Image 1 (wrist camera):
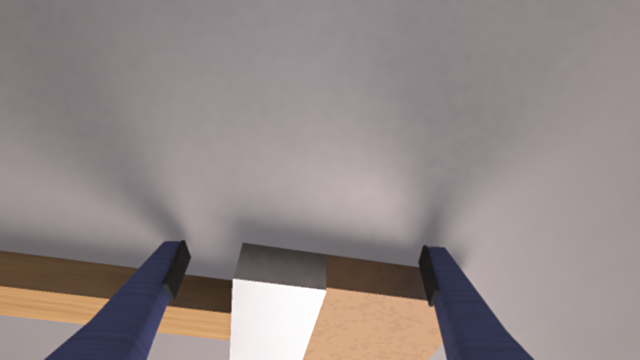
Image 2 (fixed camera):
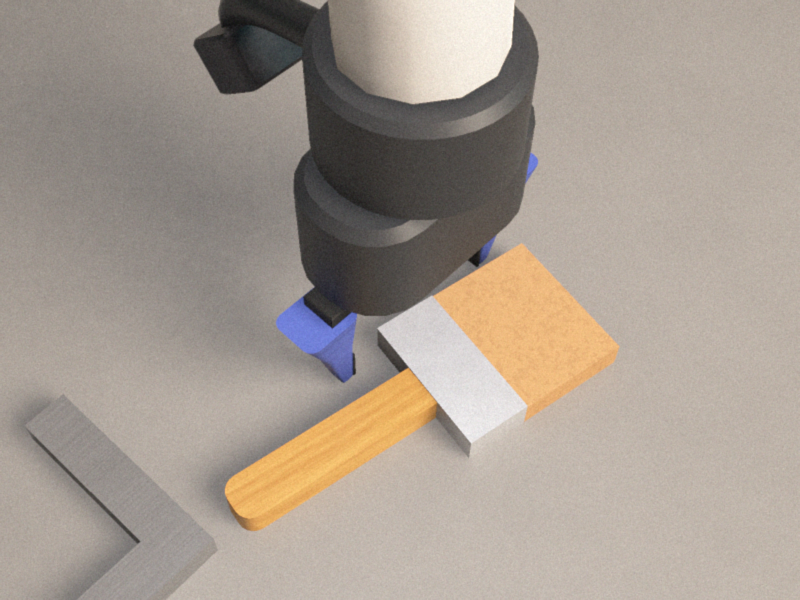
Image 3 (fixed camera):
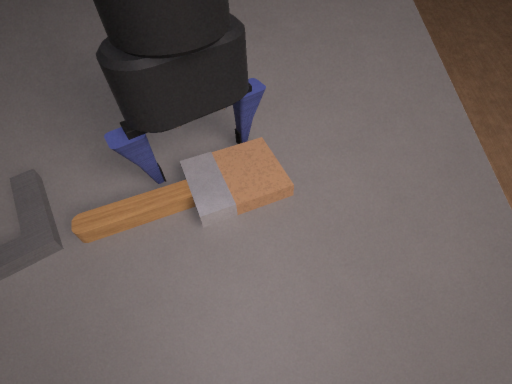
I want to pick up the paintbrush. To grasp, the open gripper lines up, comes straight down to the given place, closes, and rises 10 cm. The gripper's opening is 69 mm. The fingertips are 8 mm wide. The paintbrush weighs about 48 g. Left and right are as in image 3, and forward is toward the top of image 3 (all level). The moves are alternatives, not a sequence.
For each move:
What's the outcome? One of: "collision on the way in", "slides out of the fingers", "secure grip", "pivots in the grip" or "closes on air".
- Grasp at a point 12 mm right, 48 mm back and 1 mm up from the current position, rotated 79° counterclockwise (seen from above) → collision on the way in
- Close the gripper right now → slides out of the fingers
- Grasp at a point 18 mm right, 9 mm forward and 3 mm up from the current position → collision on the way in
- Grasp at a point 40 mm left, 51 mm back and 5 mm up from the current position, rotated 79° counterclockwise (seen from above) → secure grip
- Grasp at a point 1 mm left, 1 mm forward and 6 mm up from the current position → slides out of the fingers
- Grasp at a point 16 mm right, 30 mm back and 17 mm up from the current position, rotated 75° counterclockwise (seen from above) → closes on air
